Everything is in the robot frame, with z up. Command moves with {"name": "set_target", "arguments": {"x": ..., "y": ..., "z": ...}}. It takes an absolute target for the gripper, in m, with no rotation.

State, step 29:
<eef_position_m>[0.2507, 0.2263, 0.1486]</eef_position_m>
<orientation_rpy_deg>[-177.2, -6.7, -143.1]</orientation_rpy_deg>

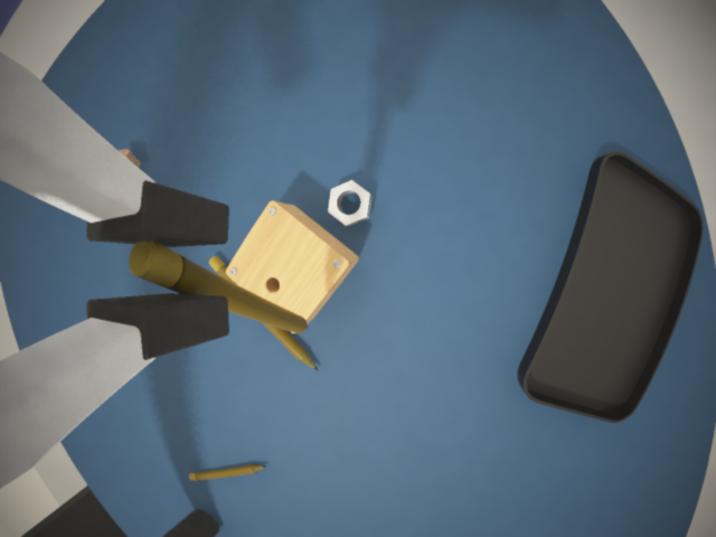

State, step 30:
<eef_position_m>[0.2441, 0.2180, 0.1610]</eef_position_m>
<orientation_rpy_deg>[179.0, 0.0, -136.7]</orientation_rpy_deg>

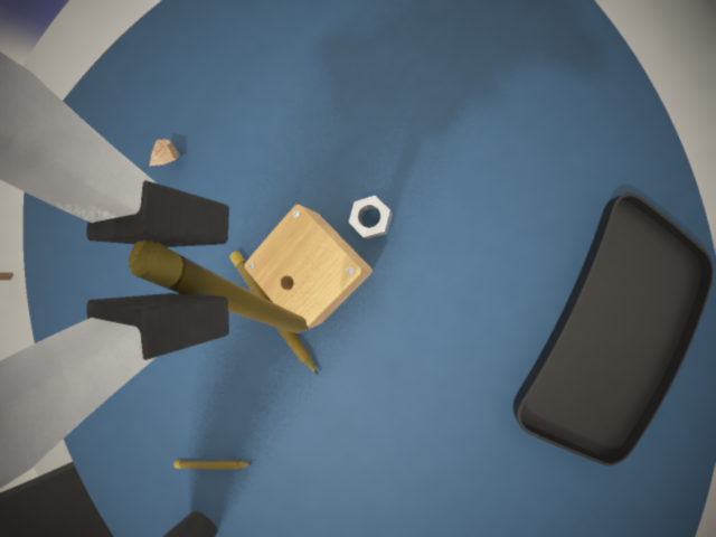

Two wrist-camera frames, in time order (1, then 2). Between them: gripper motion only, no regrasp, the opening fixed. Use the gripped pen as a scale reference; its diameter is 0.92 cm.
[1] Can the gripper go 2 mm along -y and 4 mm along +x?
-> {"name": "set_target", "arguments": {"x": 0.2481, "y": 0.2160, "z": 0.1610}}
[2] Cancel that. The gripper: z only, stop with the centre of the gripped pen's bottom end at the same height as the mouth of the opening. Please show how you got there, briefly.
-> Now at [0.2441, 0.2180, 0.1610]
Move by [0.0000, 0.0000, -0.0303]
x: 0.2441 + 0.0000 = 0.2441
y: 0.2180 + 0.0000 = 0.2180
z: 0.1610 - 0.0303 = 0.1307
Answer: {"name": "set_target", "arguments": {"x": 0.2441, "y": 0.2180, "z": 0.1307}}
